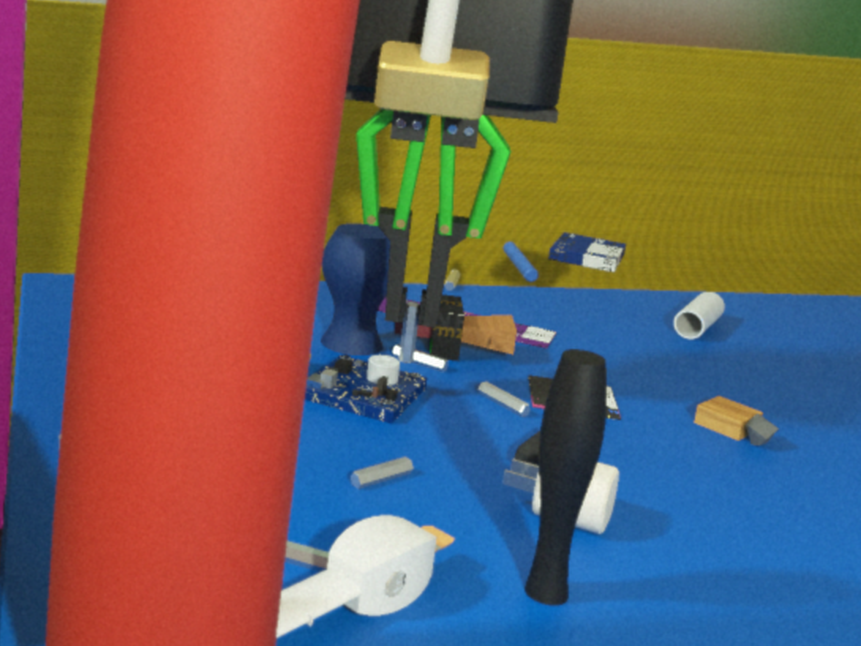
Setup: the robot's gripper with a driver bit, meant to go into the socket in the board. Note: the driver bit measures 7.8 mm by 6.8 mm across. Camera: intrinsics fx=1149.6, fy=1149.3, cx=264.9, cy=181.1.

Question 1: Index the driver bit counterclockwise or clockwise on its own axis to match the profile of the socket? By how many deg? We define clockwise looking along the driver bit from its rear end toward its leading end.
Can't tell exactly from this view: probably between 53 degrees clockwise and 3 degrees clockwise. A closer look or another angle would help.

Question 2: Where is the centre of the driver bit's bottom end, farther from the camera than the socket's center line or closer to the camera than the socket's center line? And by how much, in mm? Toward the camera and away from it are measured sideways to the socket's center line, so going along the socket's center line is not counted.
Unclear from this view: somewhere between 3.0 mm closer and 7.0 mm farther. I'd look again from closer, or from another side.

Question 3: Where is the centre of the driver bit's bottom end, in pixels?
(405,361)

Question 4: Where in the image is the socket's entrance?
(384,360)

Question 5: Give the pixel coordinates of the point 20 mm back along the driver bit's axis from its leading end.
(410,325)

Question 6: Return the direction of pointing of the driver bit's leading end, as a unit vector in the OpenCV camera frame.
[-0.09, 0.97, 0.23]

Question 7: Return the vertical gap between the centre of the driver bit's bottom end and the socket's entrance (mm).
1.8

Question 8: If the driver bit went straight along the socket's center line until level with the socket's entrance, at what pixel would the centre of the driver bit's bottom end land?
(405,364)

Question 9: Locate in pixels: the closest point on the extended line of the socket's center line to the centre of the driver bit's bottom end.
(384,357)
